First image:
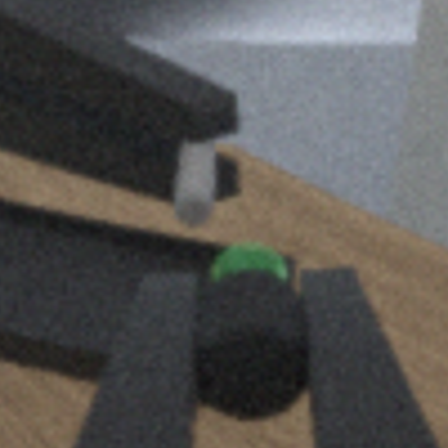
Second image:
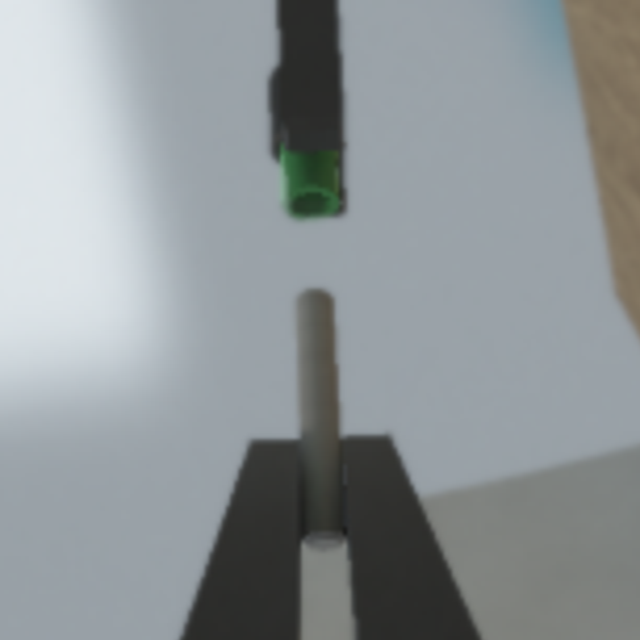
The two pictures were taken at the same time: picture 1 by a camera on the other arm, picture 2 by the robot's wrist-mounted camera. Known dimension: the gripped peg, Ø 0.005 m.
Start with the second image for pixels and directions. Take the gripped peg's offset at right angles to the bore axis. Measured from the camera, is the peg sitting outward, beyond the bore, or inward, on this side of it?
Inward
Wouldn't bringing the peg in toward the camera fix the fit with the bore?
No
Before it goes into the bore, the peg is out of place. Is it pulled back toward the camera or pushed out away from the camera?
Pulled back
